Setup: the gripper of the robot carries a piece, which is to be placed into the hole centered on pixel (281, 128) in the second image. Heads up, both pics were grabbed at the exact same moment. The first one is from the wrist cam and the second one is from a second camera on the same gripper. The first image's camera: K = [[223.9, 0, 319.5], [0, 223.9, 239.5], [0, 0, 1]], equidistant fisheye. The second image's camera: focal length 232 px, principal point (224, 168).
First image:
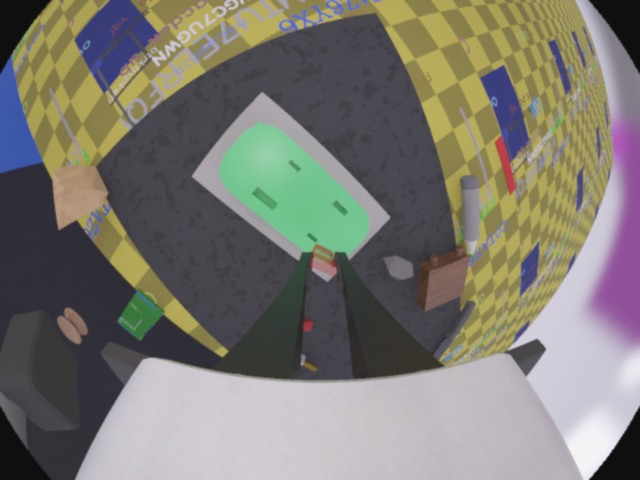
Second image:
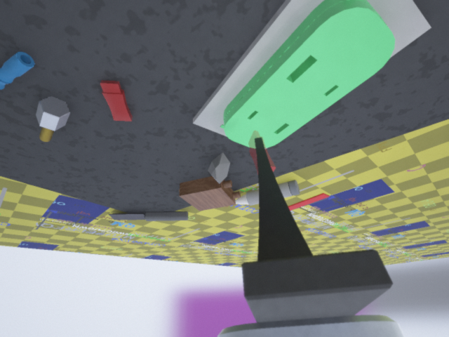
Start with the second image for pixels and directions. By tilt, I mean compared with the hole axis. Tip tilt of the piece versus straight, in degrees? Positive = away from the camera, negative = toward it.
+10°
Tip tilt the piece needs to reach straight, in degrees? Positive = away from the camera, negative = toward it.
-10°
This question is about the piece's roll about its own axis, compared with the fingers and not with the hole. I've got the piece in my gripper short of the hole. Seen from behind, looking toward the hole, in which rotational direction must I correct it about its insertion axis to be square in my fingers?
Counter-clockwise
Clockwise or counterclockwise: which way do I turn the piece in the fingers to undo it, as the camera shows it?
counterclockwise
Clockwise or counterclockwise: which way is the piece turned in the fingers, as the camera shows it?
clockwise
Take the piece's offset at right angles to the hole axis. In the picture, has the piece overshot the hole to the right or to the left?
It has overshot to the left.
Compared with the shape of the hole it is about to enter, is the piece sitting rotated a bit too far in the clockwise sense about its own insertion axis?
No
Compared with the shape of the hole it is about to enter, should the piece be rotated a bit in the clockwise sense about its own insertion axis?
Yes
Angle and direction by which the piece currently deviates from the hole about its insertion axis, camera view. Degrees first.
17° counterclockwise
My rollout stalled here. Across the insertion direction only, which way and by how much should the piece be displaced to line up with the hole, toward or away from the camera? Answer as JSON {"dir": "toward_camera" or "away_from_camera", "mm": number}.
{"dir": "away_from_camera", "mm": 17.2}
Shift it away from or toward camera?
Away
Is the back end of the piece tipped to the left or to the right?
right
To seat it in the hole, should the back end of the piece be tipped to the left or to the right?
left
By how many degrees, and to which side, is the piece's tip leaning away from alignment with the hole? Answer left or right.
10 degrees, left
